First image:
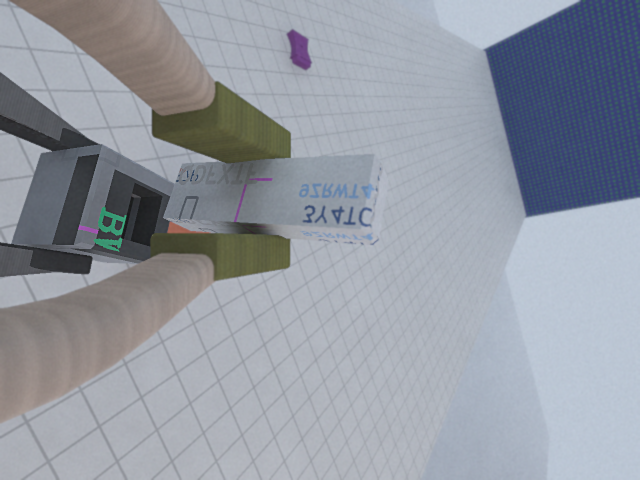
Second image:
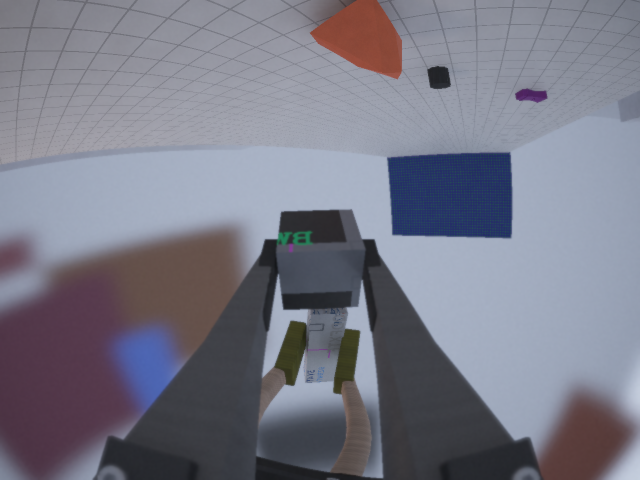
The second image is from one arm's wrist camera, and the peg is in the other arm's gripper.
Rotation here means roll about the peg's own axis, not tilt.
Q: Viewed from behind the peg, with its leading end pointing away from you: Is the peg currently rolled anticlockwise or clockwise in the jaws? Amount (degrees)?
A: Clockwise, 19°
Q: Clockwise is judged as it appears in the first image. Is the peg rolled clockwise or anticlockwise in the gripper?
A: Clockwise
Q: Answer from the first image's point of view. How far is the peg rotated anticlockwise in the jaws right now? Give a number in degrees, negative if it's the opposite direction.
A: -19
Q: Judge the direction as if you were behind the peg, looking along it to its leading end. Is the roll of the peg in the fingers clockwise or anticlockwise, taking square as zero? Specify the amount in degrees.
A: Clockwise, 19°
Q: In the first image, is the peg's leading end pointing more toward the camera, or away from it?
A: Away
